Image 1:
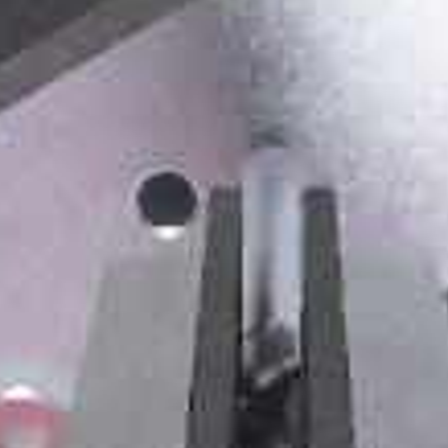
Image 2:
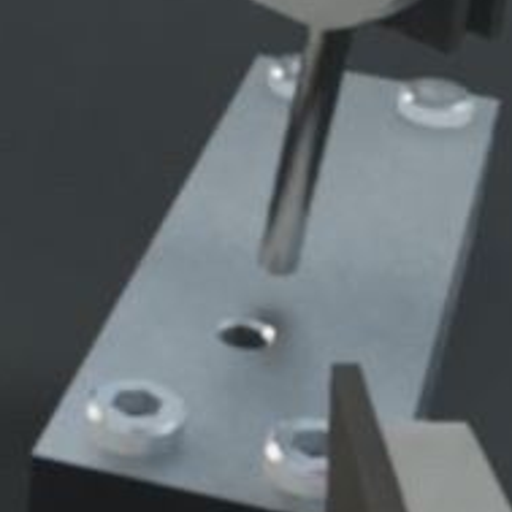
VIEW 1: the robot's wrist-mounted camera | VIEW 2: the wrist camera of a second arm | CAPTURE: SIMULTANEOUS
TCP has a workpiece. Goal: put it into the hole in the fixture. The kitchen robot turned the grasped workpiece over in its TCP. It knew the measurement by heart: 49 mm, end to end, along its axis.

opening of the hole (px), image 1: (166, 202)
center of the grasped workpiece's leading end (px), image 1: (272, 168)
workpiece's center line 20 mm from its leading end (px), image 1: (271, 335)
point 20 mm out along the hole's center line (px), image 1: (146, 336)
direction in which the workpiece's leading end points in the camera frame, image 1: [0.01, -0.34, 0.94]
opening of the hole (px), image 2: (244, 334)
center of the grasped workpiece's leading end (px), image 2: (276, 266)
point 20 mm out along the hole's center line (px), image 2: (277, 88)
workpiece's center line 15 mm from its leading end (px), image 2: (316, 95)
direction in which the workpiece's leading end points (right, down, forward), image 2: [-0.15, 0.85, 0.51]
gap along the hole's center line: 2.3 mm
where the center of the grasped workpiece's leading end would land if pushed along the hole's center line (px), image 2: (273, 292)
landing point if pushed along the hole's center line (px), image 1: (272, 156)
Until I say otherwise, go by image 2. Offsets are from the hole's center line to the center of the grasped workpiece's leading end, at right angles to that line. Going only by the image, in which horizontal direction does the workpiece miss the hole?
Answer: Rightward
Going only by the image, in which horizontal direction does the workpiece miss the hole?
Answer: Rightward
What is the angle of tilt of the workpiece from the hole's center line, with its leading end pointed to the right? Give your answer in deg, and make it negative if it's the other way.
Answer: -4
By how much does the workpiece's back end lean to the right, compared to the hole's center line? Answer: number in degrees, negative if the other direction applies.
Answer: 4
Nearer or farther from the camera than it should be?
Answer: farther
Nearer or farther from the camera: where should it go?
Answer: nearer
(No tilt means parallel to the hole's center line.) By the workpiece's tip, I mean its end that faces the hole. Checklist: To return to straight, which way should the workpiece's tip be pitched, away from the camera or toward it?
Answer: The tip should be pitched 3° toward the camera.
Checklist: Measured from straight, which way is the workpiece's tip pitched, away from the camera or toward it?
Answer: The tip is pitched 3° away from the camera.
